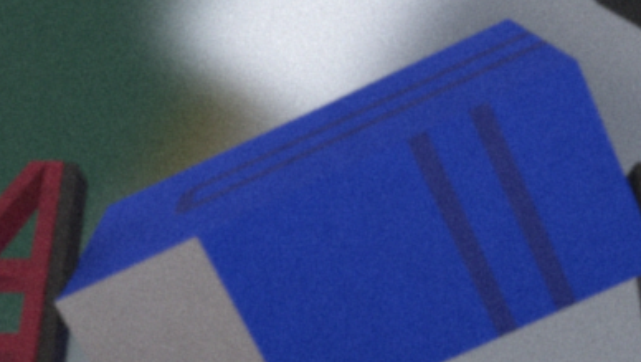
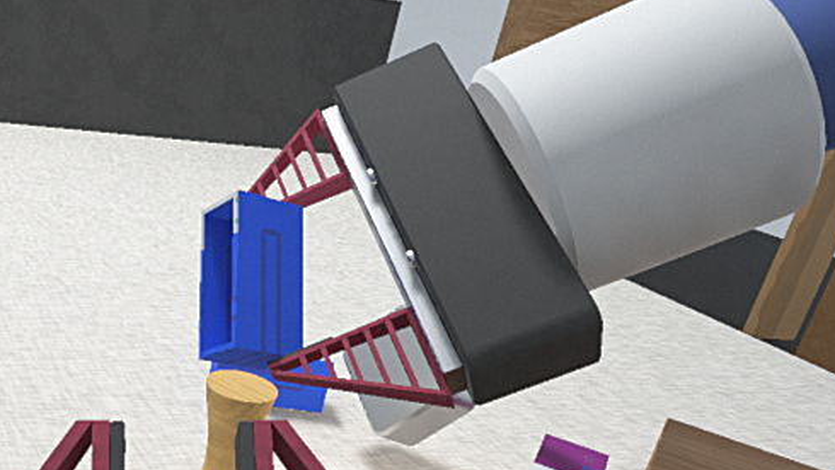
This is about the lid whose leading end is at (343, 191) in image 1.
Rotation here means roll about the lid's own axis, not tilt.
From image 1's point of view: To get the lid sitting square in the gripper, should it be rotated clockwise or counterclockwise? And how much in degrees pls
25° clockwise
